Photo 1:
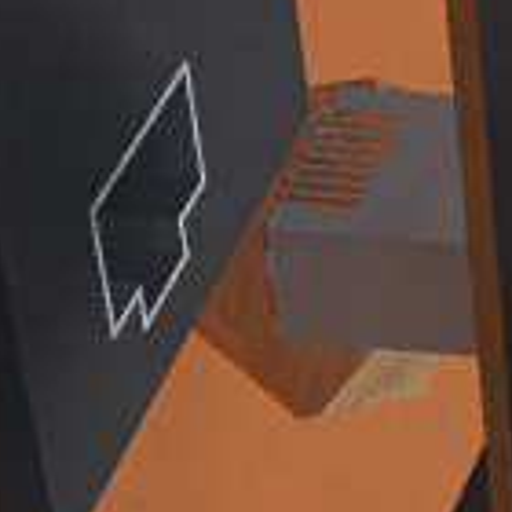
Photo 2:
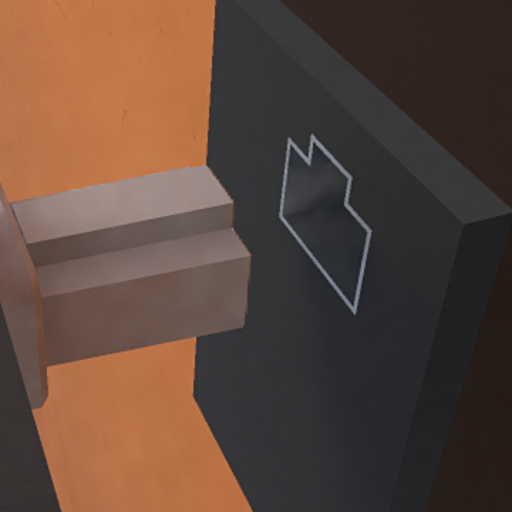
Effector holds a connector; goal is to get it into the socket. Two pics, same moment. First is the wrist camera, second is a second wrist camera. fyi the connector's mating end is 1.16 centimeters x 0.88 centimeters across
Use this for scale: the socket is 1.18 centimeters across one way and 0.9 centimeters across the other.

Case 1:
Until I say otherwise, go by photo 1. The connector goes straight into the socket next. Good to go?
Yes. It's lined up and straight, so guide it straight in.
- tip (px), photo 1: [306, 209]
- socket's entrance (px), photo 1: [150, 195]
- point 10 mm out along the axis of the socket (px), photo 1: [348, 211]
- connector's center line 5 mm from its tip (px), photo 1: [406, 217]
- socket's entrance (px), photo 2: [321, 222]
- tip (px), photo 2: [218, 243]
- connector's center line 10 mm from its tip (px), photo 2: [86, 270]
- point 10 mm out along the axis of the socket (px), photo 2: [190, 249]
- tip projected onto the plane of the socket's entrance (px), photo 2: [321, 222]
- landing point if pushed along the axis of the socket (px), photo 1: [149, 196]
